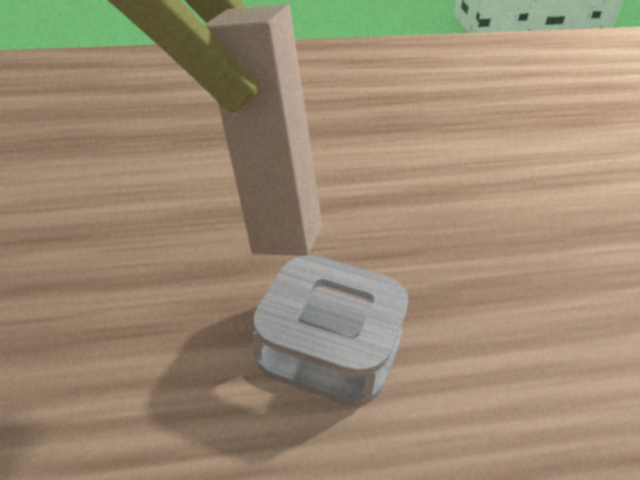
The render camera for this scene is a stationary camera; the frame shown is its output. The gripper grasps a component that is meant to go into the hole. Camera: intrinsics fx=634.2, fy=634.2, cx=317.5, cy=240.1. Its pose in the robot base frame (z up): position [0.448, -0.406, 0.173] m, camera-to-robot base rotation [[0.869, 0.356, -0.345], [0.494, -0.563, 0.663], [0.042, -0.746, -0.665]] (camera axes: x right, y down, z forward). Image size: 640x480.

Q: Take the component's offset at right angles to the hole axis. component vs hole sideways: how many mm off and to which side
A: 16.4 mm, left
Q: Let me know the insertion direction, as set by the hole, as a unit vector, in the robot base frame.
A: [0.00, 0.00, -1.00]
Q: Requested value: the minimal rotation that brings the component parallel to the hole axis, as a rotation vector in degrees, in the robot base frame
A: [3, 13, 0]
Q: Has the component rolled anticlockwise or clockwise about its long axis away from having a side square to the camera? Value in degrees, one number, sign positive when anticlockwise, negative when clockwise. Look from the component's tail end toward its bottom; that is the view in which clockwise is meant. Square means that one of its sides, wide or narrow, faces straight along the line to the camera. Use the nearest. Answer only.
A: -22
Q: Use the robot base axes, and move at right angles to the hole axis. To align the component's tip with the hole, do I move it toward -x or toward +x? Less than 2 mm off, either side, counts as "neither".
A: +x
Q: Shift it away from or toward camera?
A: Toward
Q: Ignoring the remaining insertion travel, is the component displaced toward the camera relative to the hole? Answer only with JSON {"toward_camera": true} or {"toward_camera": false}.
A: {"toward_camera": false}
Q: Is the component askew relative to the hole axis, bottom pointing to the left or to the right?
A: right
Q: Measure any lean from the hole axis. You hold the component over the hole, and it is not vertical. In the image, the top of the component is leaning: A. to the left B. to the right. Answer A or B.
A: A
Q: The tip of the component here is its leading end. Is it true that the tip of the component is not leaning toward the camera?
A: No
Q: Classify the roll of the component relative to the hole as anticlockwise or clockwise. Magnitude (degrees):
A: anticlockwise, 7 deg
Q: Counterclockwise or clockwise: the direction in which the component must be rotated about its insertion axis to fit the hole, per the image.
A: clockwise
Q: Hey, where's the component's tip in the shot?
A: [287, 239]
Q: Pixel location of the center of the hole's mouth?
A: [336, 307]
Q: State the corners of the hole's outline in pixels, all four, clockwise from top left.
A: [317, 277], [376, 294], [356, 340], [293, 320]
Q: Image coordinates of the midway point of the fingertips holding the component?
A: [262, 85]
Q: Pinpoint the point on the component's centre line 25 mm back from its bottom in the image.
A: [274, 165]
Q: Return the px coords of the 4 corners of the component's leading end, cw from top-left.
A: [270, 224], [321, 225], [307, 256], [252, 254]
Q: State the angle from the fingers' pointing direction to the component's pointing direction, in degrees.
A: 37 deg
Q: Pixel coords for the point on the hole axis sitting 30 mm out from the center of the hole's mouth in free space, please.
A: [342, 238]
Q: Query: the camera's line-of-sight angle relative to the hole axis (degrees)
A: 42 deg
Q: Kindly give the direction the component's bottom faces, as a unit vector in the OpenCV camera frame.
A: [0.13, 0.84, 0.53]
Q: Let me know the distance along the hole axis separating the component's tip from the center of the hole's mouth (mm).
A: 25.2 mm
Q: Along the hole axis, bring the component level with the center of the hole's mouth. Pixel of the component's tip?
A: [286, 296]
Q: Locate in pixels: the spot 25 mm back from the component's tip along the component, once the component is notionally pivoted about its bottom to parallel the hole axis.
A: [288, 172]
